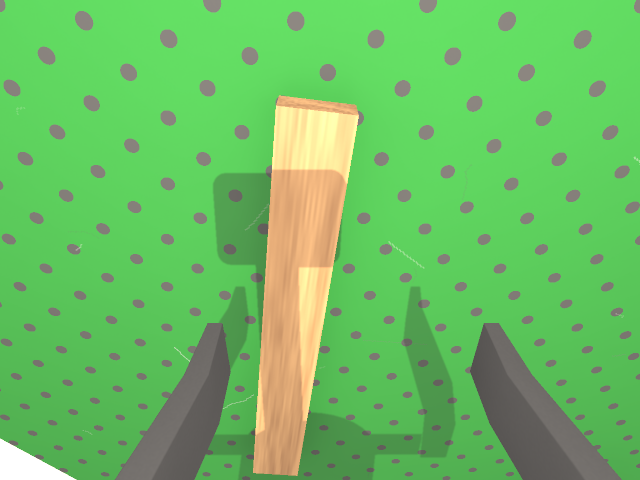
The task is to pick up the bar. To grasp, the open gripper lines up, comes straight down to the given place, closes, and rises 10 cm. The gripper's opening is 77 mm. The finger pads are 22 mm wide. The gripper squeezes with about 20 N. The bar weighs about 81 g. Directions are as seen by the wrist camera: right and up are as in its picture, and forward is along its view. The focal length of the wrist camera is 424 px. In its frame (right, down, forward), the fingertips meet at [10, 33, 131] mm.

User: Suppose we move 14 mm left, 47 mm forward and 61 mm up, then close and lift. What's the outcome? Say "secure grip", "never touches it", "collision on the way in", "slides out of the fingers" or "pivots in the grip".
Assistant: never touches it

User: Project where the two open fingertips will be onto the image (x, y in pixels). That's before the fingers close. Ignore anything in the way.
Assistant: [218, 173] and [401, 173]

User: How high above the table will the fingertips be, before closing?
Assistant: 19 mm

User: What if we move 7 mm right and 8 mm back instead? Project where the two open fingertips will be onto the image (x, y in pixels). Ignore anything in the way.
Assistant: [244, 355] and [510, 355]

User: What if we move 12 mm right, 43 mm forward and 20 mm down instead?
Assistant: [278, 370] and [466, 370]

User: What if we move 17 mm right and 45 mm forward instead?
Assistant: [290, 320] and [476, 320]

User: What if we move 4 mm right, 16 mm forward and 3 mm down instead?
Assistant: [249, 344] and [471, 344]
